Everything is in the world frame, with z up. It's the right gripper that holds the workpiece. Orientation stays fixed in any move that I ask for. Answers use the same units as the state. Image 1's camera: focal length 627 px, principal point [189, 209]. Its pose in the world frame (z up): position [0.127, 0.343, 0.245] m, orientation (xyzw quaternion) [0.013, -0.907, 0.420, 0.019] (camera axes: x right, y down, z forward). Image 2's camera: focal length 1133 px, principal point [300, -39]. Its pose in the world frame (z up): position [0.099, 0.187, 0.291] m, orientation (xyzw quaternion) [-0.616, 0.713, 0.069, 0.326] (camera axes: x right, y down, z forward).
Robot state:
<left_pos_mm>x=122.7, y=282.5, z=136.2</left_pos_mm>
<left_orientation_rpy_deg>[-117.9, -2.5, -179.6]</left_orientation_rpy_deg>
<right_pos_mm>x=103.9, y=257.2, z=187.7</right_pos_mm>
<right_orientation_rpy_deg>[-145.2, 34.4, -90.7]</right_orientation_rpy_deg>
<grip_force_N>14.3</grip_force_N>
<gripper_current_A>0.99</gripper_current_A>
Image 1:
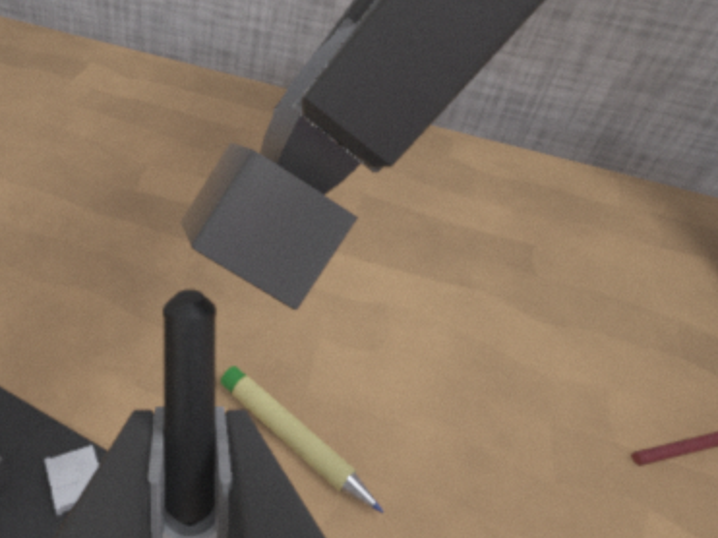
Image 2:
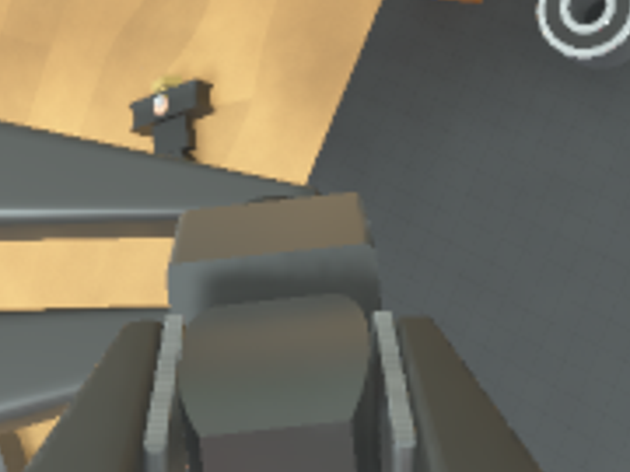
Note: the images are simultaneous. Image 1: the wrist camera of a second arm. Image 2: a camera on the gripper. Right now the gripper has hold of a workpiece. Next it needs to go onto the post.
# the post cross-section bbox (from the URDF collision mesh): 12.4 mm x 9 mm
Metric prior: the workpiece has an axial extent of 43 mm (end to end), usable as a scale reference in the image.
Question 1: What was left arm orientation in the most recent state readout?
[-117.9, -2.5, -179.6]
